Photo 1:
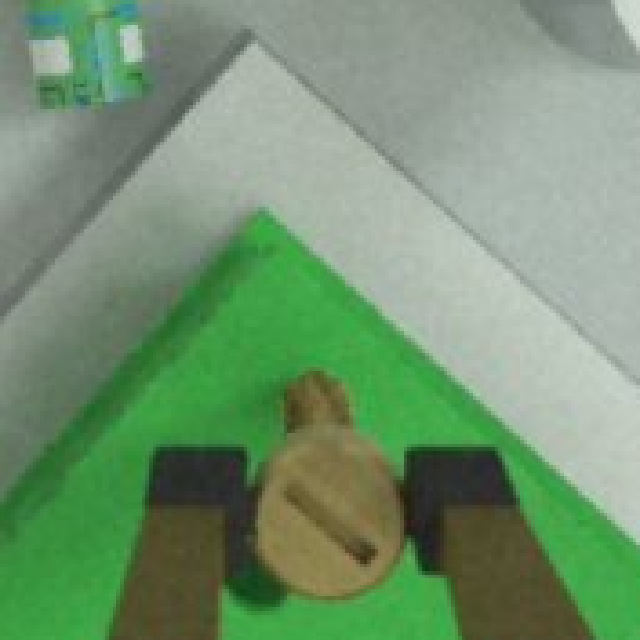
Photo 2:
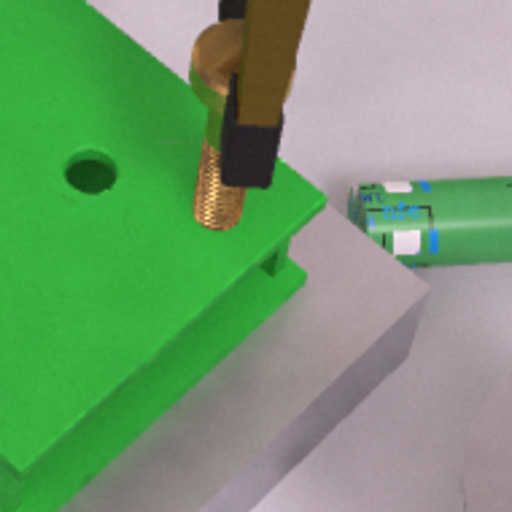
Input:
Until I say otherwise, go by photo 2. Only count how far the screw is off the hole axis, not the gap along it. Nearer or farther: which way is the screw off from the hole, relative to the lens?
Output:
Nearer
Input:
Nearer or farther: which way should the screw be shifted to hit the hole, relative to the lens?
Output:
Farther
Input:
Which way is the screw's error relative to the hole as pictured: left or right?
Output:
Right
